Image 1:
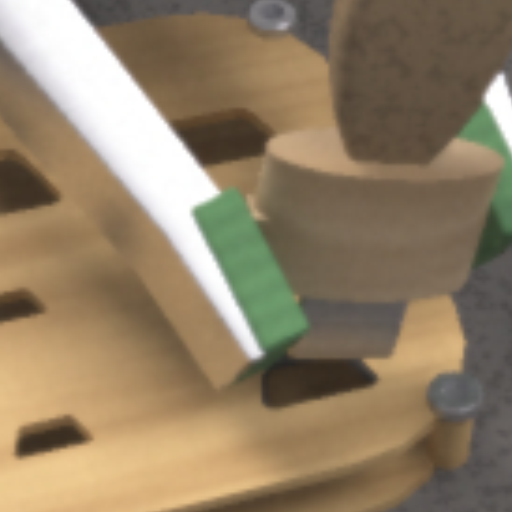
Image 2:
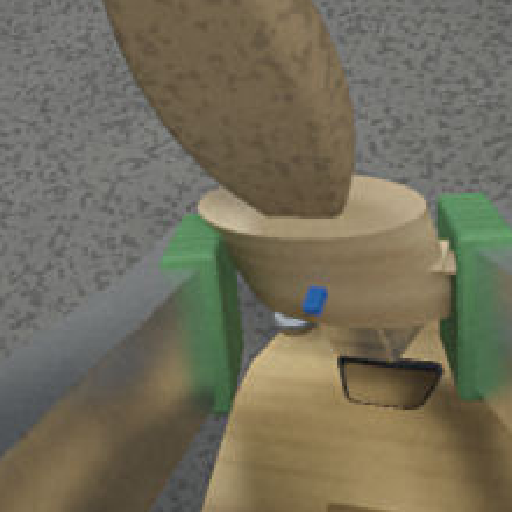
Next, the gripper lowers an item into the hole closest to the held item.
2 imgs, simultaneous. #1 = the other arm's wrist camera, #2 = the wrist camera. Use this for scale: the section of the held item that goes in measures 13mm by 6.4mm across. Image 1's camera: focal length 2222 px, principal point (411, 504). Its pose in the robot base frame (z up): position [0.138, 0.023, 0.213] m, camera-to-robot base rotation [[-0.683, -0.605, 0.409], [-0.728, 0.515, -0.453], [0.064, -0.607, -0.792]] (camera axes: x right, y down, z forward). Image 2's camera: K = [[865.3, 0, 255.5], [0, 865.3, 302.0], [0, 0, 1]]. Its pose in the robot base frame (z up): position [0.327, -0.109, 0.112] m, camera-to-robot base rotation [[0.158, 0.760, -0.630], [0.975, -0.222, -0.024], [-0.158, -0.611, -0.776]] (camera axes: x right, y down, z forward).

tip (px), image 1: (334, 341)
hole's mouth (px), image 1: (313, 373)
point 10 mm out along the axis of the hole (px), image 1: (315, 317)
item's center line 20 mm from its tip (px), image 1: (372, 206)
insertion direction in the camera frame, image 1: [-0.06, 0.61, 0.79]
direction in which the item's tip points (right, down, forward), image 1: [-0.23, 0.69, 0.68]
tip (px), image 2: (372, 339)
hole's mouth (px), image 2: (387, 381)
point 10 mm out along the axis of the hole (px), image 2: (383, 338)
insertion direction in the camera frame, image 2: [0.16, 0.61, 0.78]
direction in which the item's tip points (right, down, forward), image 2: [0.37, 0.56, 0.74]
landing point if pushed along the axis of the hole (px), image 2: (375, 368)
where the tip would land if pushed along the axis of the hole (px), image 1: (332, 380)
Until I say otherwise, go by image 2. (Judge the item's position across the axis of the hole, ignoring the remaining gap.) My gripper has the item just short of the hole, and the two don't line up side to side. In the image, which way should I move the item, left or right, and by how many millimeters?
Right, 1.4 mm
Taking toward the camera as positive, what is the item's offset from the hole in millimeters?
-2.1 mm
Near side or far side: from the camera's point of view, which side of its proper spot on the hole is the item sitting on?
Far side
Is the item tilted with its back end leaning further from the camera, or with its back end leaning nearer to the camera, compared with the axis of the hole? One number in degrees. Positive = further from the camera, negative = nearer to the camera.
-1
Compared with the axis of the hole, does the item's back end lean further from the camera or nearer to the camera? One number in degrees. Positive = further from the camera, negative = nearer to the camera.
-1
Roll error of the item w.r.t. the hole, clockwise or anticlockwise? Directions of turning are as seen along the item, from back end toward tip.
clockwise
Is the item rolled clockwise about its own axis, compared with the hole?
yes
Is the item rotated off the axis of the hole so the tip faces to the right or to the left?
right
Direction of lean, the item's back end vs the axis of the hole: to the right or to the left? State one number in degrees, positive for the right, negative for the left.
-13
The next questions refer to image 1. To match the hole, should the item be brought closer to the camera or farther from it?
Farther
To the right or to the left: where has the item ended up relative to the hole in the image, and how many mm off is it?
To the right, 2.3 mm
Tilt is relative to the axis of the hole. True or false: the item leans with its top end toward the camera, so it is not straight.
False
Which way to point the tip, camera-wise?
Away from the camera.
